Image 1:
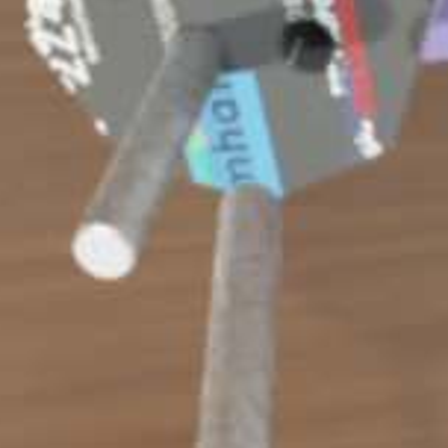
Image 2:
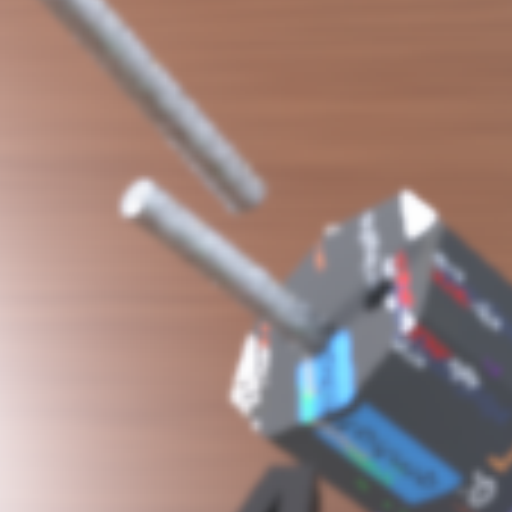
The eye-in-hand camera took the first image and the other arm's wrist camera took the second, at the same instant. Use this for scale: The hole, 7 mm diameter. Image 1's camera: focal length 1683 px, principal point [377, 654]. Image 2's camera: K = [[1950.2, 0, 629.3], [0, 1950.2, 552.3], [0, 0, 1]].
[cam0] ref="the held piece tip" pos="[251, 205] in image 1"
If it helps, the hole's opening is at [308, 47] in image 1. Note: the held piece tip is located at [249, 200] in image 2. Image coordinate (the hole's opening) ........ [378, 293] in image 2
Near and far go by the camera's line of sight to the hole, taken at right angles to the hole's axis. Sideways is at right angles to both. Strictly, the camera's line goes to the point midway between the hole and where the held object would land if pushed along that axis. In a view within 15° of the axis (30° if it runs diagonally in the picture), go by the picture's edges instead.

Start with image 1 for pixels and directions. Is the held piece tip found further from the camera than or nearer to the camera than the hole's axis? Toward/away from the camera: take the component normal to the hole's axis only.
further
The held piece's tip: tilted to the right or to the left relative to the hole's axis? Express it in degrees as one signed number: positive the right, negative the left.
-10
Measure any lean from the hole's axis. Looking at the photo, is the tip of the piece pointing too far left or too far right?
It's pointing too far left.
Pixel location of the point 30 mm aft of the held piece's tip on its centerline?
[237, 394]
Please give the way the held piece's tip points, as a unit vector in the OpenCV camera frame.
[0.00, -0.78, 0.63]
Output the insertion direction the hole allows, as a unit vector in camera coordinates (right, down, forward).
[0.18, -0.75, 0.64]
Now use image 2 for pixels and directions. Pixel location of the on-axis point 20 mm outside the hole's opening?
[290, 220]
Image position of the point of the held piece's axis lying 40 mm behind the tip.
[79, 9]
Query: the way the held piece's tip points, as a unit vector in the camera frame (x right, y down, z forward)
[0.47, 0.55, 0.70]
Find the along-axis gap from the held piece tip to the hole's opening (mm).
28 mm
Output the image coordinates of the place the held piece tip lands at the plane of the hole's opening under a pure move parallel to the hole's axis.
[376, 304]
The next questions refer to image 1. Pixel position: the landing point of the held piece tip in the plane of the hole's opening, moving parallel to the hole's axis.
[306, 67]
